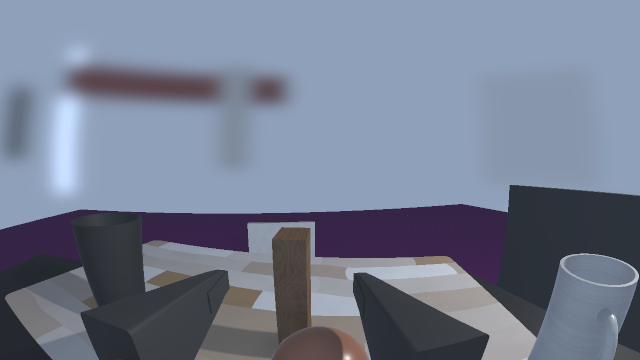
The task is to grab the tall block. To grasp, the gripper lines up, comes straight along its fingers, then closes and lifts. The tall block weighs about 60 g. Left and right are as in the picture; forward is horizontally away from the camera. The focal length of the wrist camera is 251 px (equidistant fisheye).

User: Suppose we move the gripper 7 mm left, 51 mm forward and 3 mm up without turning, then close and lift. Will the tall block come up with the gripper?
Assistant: Yes

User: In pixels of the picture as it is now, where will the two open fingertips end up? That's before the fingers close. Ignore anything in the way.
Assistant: (241, 251) and (337, 252)
